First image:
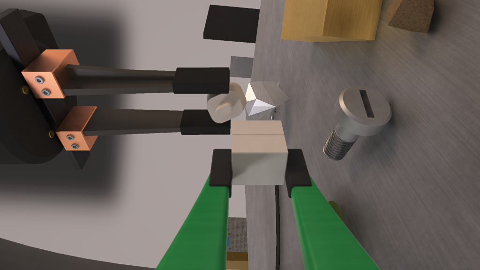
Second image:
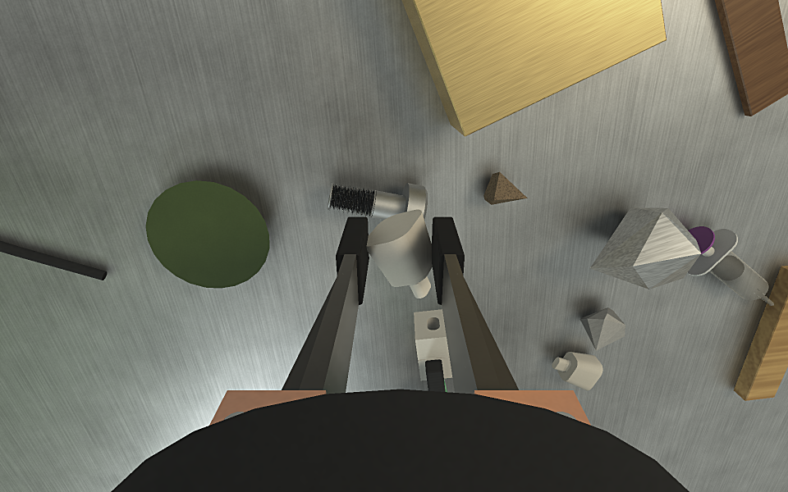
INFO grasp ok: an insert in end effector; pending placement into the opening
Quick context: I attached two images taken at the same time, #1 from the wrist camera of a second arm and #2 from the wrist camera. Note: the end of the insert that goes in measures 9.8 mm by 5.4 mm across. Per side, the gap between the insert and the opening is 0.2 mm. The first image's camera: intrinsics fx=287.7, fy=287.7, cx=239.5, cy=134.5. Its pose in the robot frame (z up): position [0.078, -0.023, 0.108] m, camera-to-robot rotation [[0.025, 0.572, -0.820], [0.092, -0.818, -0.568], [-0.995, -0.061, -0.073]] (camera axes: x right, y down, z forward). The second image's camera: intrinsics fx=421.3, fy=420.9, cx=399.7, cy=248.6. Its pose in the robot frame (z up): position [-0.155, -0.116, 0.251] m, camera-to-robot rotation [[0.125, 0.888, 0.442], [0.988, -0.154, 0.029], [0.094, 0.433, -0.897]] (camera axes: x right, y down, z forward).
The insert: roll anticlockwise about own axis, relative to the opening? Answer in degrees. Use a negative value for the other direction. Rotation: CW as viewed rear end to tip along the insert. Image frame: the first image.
-24
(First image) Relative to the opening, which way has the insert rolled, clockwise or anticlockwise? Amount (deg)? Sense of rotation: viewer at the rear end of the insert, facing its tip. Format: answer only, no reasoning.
24° clockwise
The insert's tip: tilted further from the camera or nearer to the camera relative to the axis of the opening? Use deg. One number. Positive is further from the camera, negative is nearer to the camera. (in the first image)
-16
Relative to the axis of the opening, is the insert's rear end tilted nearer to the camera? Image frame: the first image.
No
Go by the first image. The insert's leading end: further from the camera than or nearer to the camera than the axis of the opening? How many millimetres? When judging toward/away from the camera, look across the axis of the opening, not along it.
2.7 mm further
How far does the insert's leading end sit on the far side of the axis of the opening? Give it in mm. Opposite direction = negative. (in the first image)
2.7
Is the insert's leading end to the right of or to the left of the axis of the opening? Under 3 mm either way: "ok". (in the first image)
Left
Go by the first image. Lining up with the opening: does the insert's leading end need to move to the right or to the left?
Right
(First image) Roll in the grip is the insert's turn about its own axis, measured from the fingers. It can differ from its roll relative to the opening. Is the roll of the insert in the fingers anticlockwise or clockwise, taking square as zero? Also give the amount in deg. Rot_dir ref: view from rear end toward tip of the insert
24° clockwise
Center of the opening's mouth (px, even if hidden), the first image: (256, 136)
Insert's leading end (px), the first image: (223, 111)
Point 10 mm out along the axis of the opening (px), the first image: (255, 125)
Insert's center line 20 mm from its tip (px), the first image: (225, 103)
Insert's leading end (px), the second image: (423, 291)
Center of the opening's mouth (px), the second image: (433, 323)
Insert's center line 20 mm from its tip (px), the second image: (403, 250)
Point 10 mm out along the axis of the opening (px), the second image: (431, 305)
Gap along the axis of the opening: 28.0 mm
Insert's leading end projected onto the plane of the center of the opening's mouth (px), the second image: (430, 346)
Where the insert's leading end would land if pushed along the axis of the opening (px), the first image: (220, 140)
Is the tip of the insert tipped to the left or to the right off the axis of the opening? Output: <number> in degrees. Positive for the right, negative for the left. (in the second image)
16
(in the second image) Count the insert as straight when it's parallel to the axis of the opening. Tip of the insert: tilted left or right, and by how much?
Right by 16°
